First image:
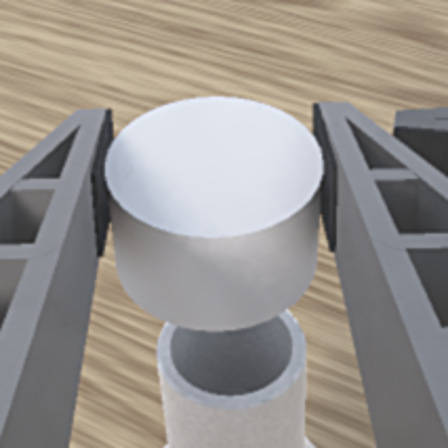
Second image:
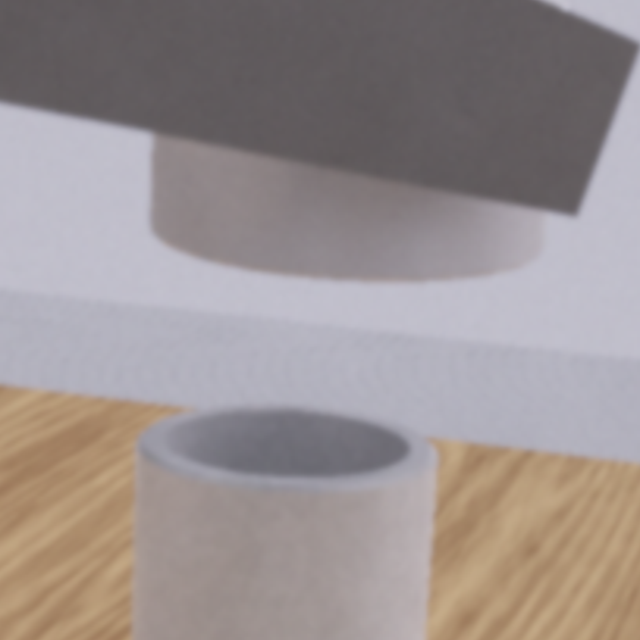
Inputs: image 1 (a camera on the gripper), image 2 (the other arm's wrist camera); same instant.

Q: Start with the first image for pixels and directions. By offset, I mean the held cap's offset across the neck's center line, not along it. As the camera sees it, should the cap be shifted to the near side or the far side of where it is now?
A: the near side
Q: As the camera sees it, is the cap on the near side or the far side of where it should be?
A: the far side
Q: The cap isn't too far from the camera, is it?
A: Yes, it is.
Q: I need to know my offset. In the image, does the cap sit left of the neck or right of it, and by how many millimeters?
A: Left of it, 1.1 mm
